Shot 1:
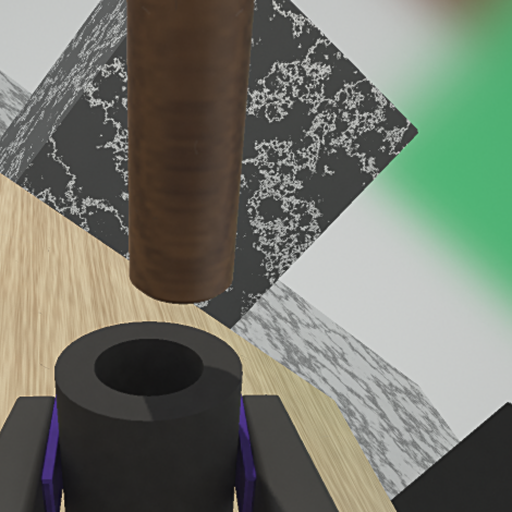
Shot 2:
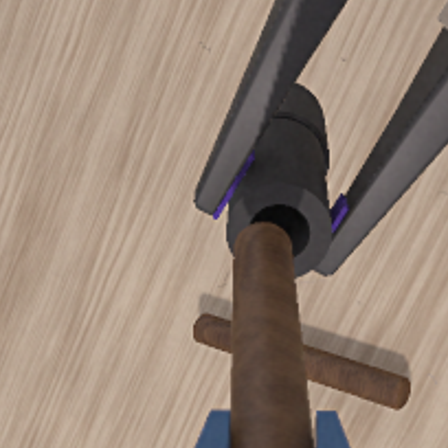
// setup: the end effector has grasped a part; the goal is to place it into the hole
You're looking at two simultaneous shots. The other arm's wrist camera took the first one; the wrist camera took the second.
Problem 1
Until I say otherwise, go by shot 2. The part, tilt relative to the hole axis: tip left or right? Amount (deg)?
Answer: left, 1 deg
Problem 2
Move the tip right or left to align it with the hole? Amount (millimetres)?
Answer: right, 3.4 mm
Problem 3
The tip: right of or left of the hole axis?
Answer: left
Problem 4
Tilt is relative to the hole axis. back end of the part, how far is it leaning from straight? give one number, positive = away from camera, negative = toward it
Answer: -4°
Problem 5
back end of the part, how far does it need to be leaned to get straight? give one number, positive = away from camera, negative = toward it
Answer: +4°
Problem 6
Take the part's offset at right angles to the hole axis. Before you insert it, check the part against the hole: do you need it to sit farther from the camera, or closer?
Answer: Farther
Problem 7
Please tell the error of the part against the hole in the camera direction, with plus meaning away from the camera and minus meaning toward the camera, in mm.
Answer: -1.4 mm
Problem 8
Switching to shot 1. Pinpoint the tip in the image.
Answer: (180, 282)
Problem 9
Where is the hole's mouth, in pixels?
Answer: (148, 365)
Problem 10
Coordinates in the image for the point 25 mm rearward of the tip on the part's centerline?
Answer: (188, 51)
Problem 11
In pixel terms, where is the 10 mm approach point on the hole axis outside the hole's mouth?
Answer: (148, 290)
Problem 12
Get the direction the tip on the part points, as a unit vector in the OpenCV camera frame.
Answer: [-0.03, 0.85, 0.53]
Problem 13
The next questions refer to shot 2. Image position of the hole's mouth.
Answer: (279, 232)
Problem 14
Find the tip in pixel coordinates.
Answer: (262, 248)
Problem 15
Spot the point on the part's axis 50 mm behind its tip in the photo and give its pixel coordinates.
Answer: (267, 360)
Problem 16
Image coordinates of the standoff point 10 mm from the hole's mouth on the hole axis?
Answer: (279, 252)
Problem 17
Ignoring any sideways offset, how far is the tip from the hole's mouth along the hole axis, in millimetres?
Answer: 10.7 mm
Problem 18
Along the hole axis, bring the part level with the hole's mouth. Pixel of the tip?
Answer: (263, 226)
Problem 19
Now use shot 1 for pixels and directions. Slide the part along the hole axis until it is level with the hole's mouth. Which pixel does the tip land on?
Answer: (179, 363)
